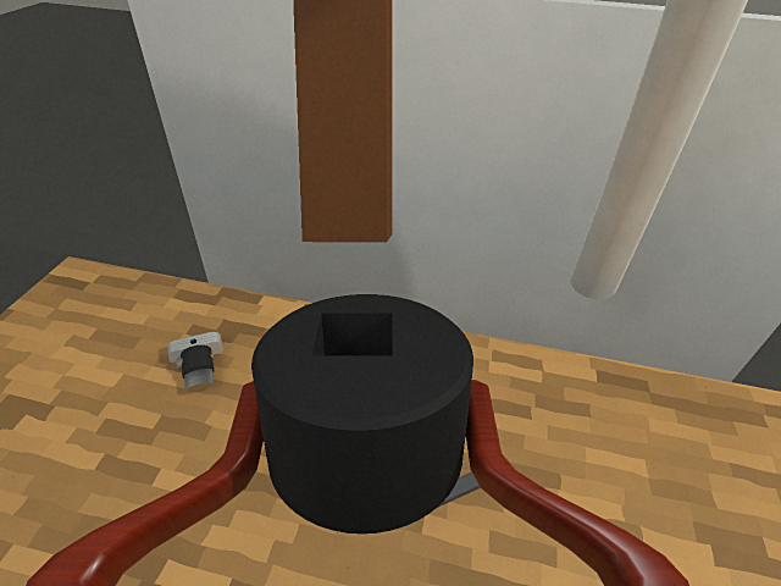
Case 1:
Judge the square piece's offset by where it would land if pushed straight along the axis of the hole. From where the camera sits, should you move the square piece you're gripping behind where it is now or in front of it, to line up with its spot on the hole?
Behind

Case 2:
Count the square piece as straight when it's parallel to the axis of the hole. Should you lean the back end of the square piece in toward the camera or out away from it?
toward
